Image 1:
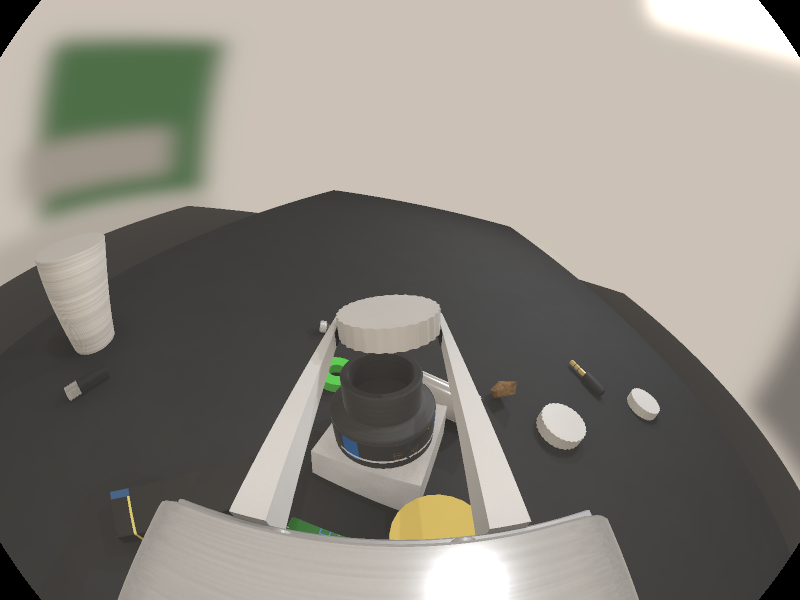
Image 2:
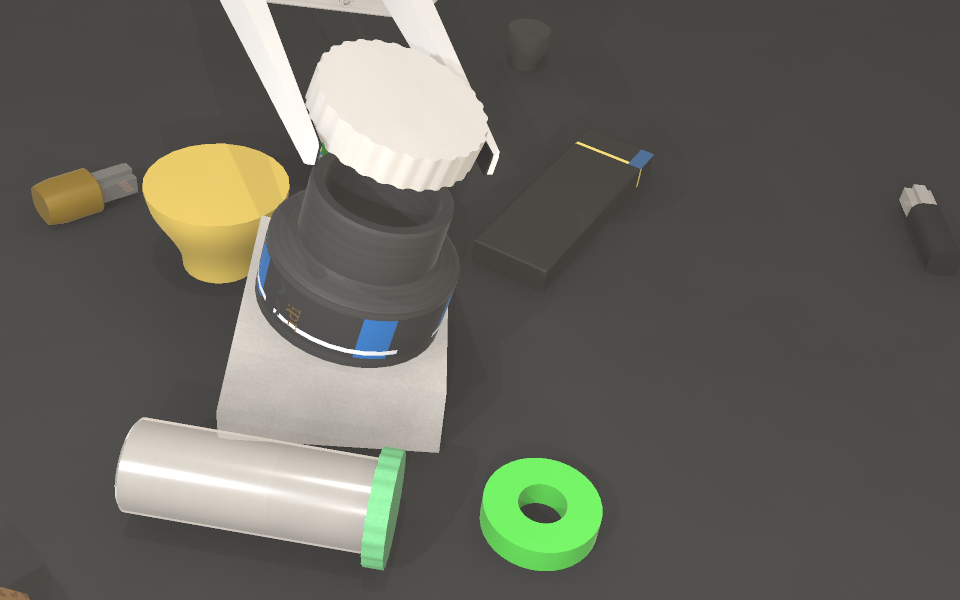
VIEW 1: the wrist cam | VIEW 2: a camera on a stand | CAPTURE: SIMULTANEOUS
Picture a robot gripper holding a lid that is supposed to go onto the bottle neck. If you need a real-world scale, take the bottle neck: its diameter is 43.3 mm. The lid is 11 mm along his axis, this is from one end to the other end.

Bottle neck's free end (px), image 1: (381, 371)
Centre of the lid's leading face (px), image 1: (389, 330)
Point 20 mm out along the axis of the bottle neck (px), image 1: (379, 338)
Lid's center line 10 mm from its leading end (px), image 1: (387, 311)
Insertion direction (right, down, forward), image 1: [0.00, 0.92, 0.39]
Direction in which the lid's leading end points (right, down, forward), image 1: [0.07, 0.96, 0.29]
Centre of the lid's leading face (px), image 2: (391, 128)
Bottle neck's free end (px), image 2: (384, 188)
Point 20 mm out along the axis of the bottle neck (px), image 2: (401, 132)
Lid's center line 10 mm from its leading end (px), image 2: (403, 100)
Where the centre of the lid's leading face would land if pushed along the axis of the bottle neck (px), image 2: (371, 193)
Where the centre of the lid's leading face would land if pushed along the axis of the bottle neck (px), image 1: (390, 368)

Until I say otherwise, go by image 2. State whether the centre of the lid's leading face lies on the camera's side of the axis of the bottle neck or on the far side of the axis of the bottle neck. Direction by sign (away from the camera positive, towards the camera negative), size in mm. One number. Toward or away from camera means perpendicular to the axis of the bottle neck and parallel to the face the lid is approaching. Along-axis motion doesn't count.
-4.5

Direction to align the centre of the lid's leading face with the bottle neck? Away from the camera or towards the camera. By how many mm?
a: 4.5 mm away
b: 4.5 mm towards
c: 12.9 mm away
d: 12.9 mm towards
a

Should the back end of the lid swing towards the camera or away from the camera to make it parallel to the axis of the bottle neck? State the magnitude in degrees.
Away, 3.8 deg

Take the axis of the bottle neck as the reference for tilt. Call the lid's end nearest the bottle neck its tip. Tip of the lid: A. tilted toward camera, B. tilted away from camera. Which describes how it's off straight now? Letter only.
B
